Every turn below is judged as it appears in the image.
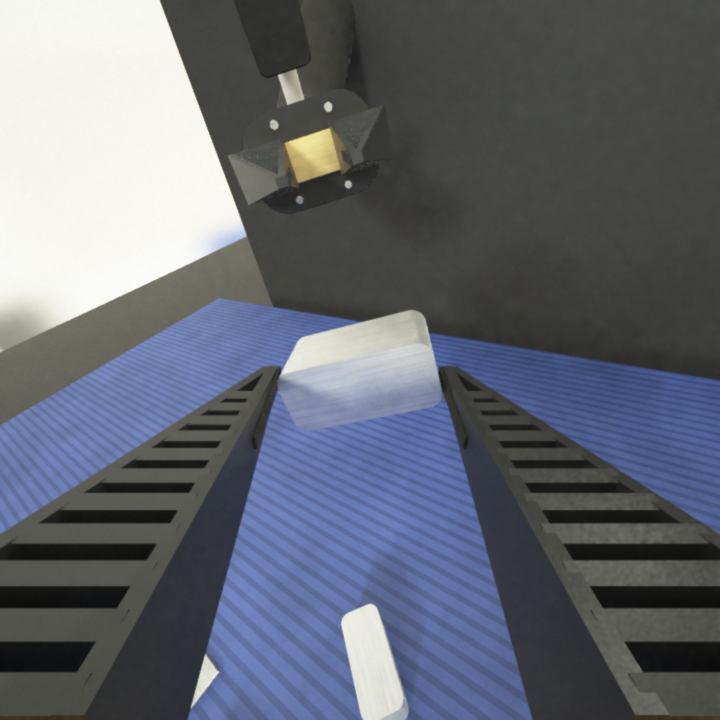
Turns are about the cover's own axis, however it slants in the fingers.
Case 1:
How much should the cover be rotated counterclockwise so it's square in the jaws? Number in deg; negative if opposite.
-16.8
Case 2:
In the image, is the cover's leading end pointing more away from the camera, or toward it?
away
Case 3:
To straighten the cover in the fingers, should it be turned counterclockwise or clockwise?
clockwise
